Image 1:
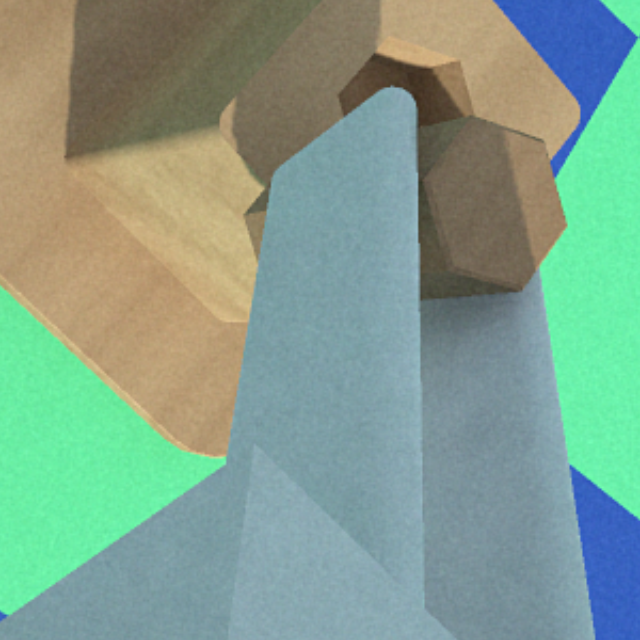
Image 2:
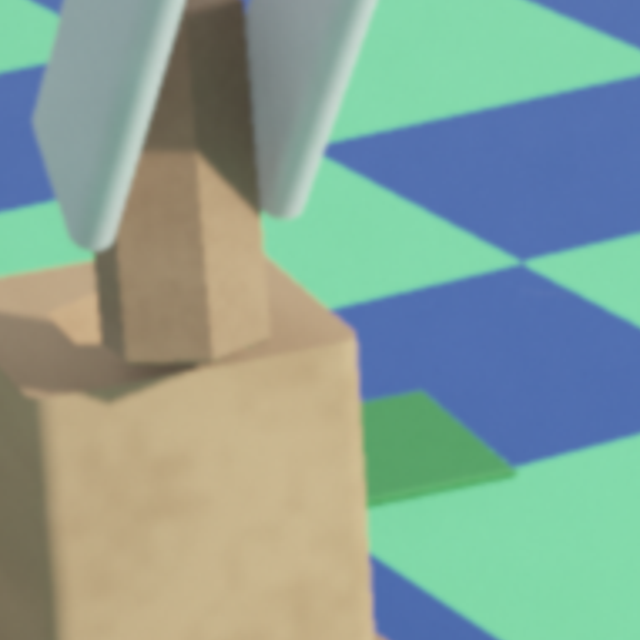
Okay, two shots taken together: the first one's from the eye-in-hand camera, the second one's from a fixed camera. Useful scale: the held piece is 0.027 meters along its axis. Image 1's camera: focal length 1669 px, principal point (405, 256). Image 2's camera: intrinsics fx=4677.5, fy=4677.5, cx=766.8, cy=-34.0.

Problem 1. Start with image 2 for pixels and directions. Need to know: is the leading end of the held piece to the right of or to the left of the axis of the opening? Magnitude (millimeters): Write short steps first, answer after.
Leading end at (185, 344), opening at (141, 313)
Gap along the axis ≈ 2.8 mm
Pushed straight in, it lands at (188, 379)
Its miss has a component of 42.2 px to the right
Scale that way ≈ 12.94 px/mm
Offset = 42.2 / 12.94 = 3.3 mm
So: right, 3.3 mm

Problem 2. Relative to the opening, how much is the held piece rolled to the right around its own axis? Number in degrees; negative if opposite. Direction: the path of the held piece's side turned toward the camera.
0

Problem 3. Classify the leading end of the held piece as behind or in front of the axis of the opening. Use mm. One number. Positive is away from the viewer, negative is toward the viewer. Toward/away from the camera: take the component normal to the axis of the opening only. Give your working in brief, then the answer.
Image 2: leading end at (185, 344), opening at (141, 313)
Image 1: leading end at (308, 234), opening at (411, 118)
Let g be the gap along the axis, d the offset away from image 2's camera, and s the offset to the right in image 2
s ≈ 3.3 mm
In image 2 it looks -2.6 mm out along the axis: 0.94 g + 0.34 d = -2.6
In image 1 it looks -10.3 mm out along the axis: 0.51 g + 0.81 d + 0.28 s = -10.3
Solving: g = 2.9 mm, d = -15.7 mm
So: -15.7

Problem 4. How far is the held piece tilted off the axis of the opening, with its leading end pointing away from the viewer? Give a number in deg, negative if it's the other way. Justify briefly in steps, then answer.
If it were straight, the held piece would be seen about 70° from end-on
It's seen about 75° from end-on
Its tail end leans 75 - 70 = 5° away from the viewer, so its leading end points toward the viewer
So: -5

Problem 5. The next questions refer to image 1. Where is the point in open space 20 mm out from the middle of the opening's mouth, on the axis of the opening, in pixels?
(537, 95)

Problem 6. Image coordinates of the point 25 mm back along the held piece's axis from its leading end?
(483, 206)

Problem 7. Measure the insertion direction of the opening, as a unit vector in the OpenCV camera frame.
[-0.50, 0.02, 0.87]

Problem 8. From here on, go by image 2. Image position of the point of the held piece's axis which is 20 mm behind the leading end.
(164, 88)

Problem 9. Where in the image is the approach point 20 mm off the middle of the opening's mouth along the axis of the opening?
(123, 73)

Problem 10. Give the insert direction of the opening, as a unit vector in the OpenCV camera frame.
[0.03, 0.96, 0.27]

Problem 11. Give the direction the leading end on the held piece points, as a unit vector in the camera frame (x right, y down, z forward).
[0.06, 0.98, 0.20]

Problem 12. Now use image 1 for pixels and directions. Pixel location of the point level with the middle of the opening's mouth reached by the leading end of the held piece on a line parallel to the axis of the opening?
(294, 235)

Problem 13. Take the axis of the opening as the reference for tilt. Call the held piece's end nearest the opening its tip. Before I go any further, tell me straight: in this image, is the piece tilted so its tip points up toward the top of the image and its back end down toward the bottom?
No

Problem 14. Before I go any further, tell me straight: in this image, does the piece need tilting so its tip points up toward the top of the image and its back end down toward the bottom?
Yes

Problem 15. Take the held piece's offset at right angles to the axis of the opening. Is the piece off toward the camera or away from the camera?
toward the camera

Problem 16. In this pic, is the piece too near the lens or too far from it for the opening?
Too near
